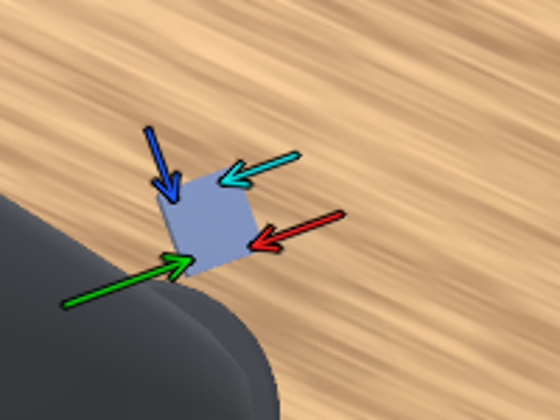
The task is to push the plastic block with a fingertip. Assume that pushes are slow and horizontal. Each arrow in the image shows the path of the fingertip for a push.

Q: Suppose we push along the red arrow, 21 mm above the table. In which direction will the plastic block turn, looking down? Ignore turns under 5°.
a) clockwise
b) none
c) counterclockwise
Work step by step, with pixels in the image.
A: The push goes from [341, 214] to [253, 246].
In the image, it goes mostly left.
The center of mass is at [209, 222].
The push's line passes below the center of mass.
Pushing left, below the center of mass, turns it clockwise.
Answer: a
